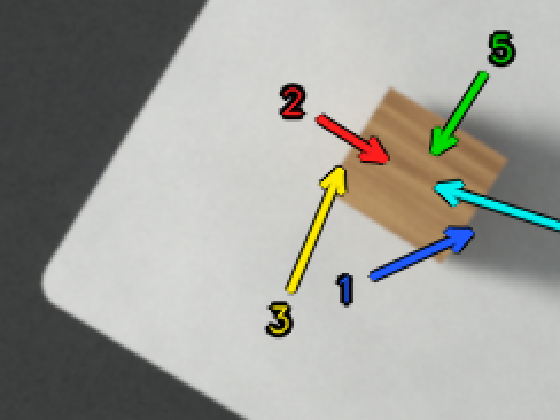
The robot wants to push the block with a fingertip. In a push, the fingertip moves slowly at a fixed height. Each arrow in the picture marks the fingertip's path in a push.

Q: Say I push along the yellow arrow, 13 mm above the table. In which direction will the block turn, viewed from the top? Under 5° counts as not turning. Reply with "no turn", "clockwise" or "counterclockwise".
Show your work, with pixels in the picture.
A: The push goes from (291, 289) to (339, 171).
In the picture, it goes mostly up.
The center of mass is at (416, 177).
The push's line passes left of the center of mass.
Pushing up, left of the center of mass, turns it clockwise.
Answer: clockwise
